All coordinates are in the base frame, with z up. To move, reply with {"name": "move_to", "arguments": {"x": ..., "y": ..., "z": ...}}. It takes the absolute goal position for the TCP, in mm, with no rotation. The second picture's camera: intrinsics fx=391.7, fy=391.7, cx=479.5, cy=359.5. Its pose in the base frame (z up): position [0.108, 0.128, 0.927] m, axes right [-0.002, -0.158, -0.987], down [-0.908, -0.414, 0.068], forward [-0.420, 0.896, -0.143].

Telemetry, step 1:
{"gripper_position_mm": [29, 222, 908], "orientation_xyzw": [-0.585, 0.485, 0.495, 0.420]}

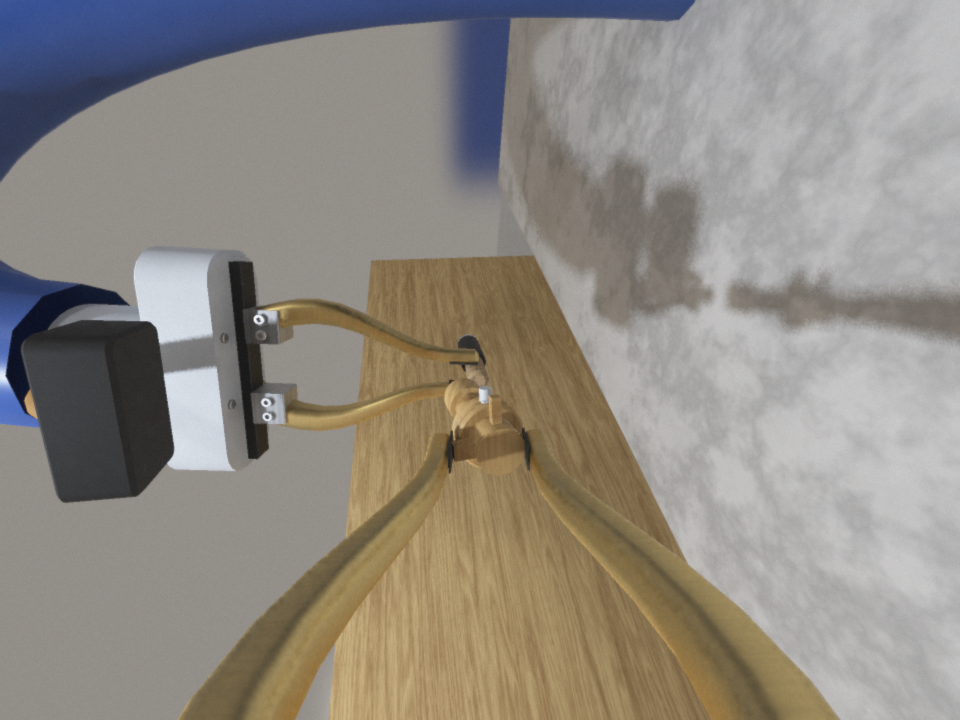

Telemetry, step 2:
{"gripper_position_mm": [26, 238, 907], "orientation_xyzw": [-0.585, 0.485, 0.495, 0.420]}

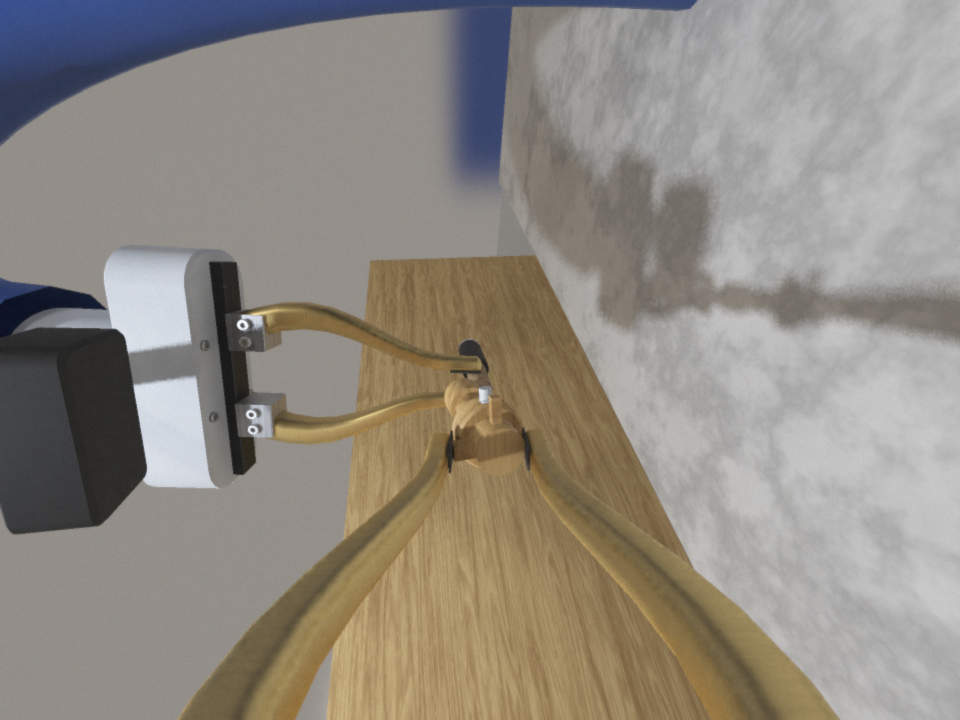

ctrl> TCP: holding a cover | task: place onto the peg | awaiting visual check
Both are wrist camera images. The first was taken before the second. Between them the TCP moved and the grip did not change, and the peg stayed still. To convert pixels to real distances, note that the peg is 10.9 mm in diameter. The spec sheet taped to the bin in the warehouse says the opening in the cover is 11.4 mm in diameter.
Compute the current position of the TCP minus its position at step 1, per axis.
[-3, 16, -1]
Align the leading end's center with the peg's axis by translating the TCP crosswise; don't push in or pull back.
{"name": "move_to", "arguments": {"x": 26, "y": 237, "z": 898}}
